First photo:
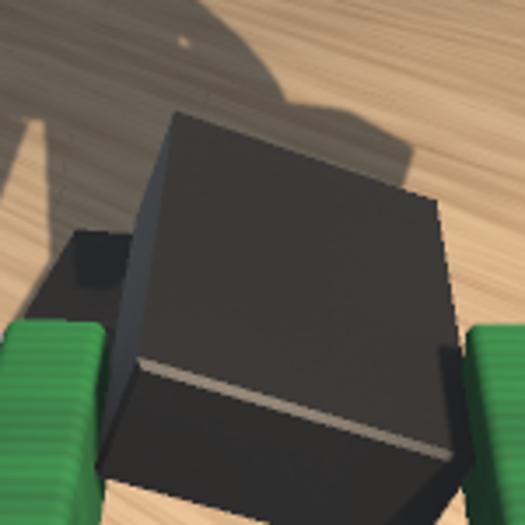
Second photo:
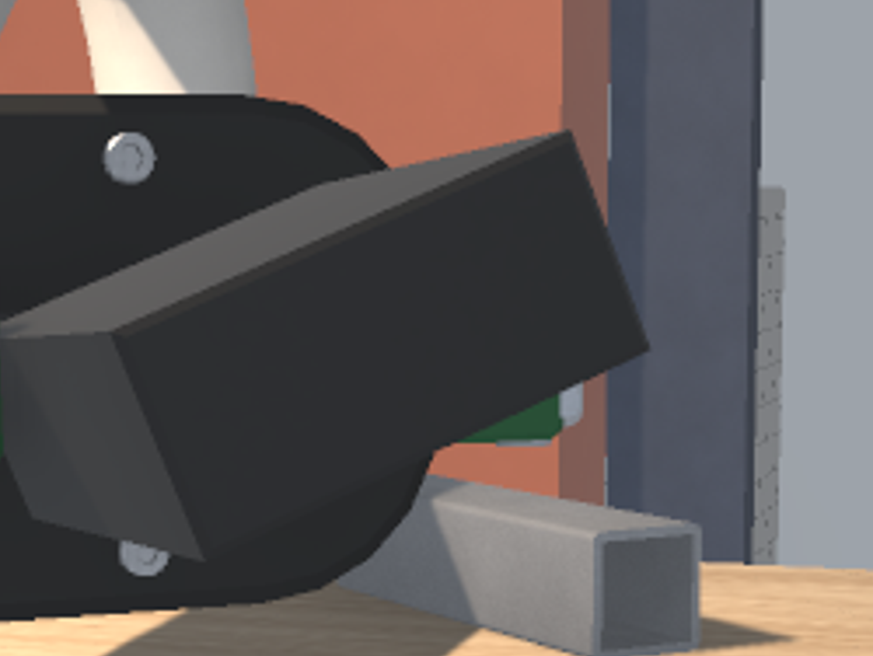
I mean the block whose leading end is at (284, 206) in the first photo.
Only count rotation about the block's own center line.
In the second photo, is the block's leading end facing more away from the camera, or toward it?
toward
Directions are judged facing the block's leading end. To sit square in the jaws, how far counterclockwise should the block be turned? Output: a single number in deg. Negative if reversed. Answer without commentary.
-21
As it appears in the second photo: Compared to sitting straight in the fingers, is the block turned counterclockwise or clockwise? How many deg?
21° counterclockwise
